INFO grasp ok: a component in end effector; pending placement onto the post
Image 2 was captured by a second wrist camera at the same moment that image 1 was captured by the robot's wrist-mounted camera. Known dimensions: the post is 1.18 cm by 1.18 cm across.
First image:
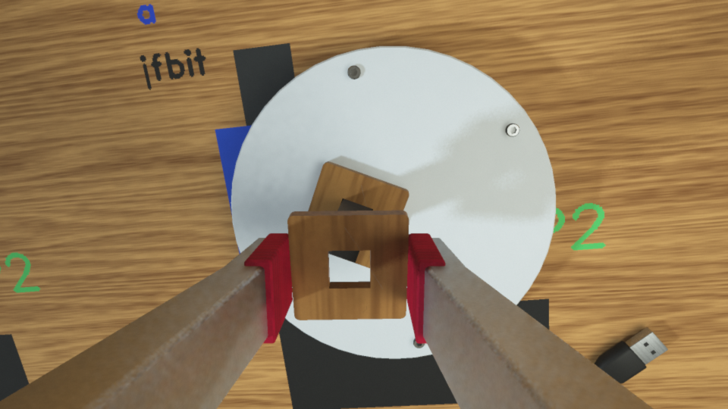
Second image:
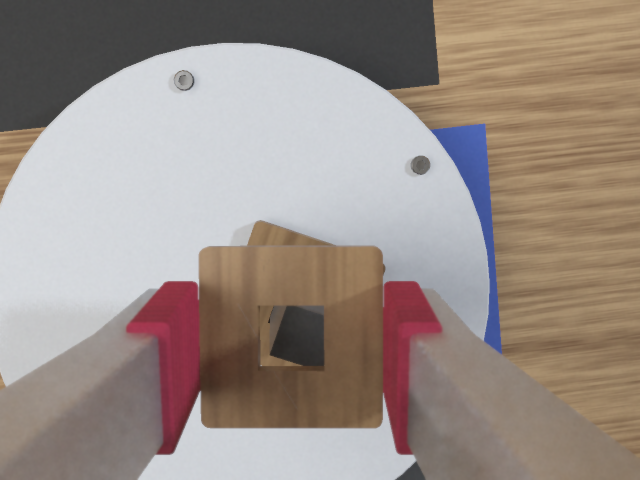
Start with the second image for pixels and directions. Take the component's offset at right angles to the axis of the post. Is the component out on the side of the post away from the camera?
No
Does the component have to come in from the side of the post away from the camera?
No
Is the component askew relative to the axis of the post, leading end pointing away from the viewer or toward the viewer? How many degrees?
away, 5°
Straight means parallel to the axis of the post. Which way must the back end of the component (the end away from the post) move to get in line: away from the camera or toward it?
Away from the camera
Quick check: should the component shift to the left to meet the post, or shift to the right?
It should shift to the right.
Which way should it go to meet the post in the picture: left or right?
Right
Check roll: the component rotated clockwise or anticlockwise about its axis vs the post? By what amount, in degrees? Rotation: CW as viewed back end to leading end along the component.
anticlockwise, 19°
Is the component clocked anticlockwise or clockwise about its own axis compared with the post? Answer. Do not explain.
anticlockwise
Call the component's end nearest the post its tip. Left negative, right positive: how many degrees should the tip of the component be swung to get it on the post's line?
-5°
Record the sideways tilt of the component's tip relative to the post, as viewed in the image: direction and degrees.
Right, 5°
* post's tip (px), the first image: (344,241)
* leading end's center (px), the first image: (349,263)
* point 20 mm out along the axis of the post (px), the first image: (335,264)
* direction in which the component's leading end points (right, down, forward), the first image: [-0.02, -0.33, 0.94]
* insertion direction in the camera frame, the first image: [0.07, -0.25, 0.96]
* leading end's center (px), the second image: (292,334)
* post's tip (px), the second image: (304,338)
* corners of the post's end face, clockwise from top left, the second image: (287,303), (340,320), (321,371), (269,355)
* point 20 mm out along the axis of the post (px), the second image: (309,369)
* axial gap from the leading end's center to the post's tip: 10 mm
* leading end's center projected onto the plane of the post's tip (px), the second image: (290,321)
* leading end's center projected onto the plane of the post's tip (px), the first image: (352,252)
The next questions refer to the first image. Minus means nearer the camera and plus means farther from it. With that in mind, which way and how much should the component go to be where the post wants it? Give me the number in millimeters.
-3 mm
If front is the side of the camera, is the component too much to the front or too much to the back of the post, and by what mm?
Too much to the back, 3 mm.
